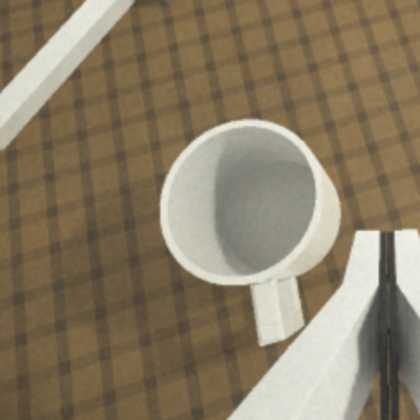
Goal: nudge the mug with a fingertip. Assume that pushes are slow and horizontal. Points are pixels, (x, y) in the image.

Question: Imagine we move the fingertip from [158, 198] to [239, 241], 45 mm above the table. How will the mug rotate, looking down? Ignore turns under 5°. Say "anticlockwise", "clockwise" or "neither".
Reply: anticlockwise
